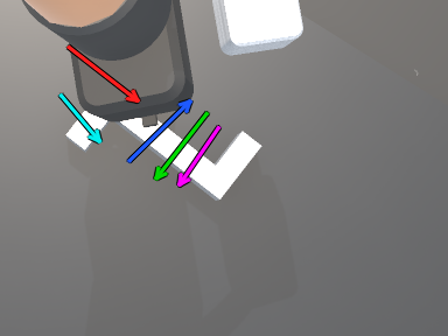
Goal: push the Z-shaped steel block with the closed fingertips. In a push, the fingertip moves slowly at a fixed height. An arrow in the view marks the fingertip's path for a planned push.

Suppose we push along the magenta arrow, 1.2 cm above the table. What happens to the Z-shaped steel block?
It slides, and turns clockwise by about 30° (seen from above).

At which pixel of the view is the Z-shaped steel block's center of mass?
(162, 142)

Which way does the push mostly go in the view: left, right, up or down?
down
